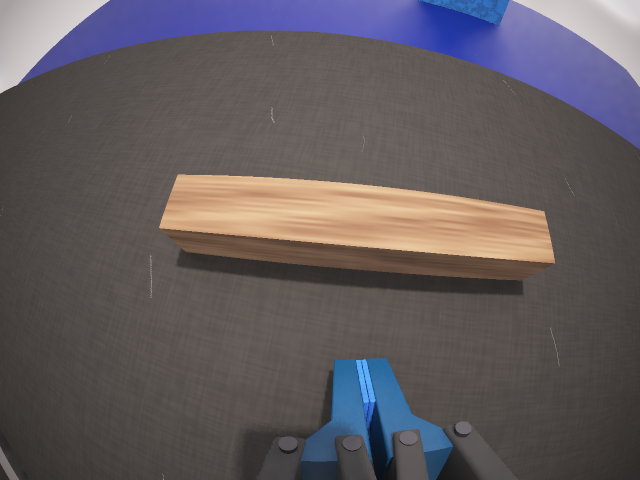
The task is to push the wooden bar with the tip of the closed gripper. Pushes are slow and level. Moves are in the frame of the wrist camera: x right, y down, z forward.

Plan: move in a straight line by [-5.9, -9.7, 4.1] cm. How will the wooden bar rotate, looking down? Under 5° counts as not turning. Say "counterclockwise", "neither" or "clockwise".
clockwise
